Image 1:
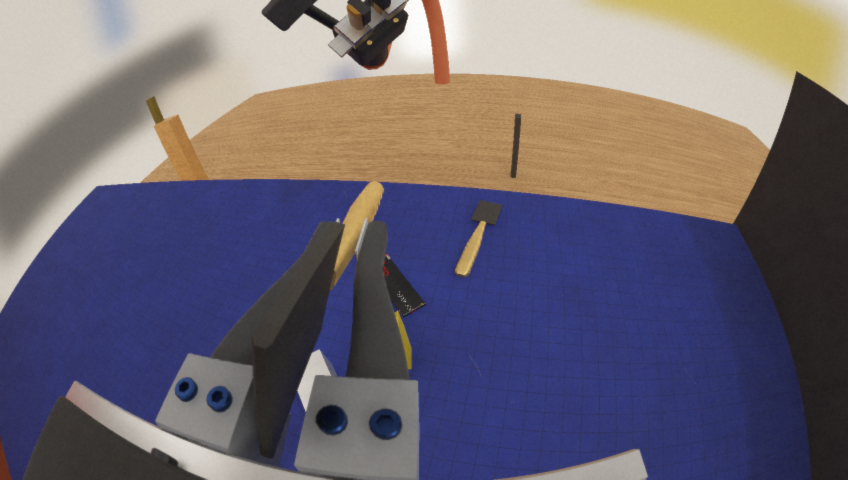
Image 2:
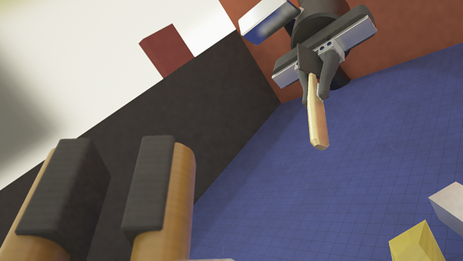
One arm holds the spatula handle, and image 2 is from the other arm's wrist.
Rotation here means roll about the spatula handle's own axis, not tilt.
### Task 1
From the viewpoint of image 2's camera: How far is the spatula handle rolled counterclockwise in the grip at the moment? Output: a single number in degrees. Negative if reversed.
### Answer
19

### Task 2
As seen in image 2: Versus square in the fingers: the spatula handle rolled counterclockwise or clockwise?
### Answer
Counterclockwise

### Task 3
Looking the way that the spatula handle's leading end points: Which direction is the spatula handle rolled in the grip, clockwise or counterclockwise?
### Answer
Clockwise
